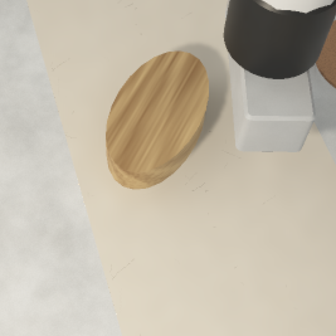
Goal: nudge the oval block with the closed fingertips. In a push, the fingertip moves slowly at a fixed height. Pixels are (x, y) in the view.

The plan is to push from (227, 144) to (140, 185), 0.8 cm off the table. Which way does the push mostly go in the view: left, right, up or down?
left

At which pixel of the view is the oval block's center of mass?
(157, 118)

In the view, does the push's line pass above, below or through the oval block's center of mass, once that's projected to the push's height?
Below it

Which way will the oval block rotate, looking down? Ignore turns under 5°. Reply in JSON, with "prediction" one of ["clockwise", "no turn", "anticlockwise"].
{"prediction": "clockwise"}
